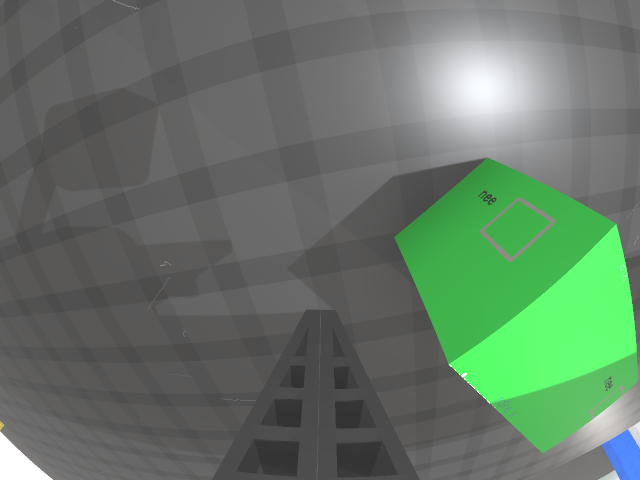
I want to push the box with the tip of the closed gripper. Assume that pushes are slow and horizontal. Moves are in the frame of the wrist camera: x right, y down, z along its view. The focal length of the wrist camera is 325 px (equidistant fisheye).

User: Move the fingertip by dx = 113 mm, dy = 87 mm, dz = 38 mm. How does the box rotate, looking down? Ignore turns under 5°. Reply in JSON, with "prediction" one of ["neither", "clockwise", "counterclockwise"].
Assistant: {"prediction": "neither"}

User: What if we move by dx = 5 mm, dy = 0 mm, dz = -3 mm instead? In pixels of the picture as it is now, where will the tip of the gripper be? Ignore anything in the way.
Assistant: [342, 320]

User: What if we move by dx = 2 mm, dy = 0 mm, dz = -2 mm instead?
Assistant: [329, 319]

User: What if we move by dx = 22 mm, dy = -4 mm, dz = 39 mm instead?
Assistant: [378, 282]

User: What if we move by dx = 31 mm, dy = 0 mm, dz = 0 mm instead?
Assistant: [433, 315]
